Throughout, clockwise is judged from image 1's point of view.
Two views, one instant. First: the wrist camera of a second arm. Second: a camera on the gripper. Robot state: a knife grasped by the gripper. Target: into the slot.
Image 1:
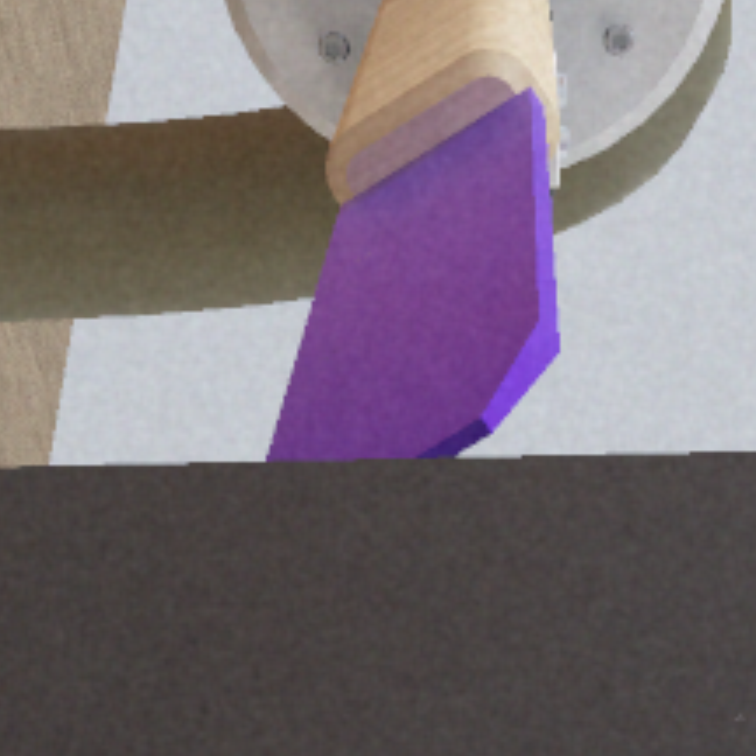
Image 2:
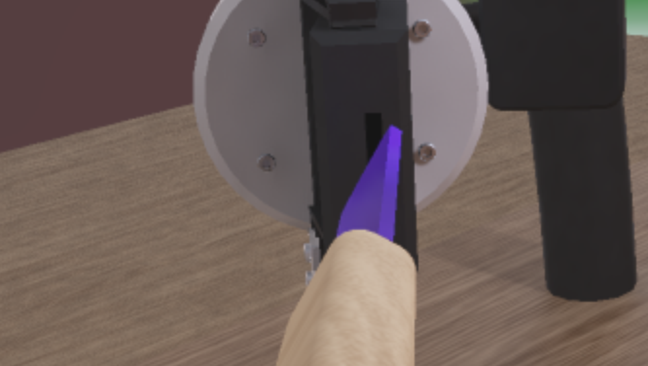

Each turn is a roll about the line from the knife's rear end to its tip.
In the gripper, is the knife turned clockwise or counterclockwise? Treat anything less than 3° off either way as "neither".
Counterclockwise
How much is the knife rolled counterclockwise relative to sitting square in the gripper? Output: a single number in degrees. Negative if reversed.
31.2
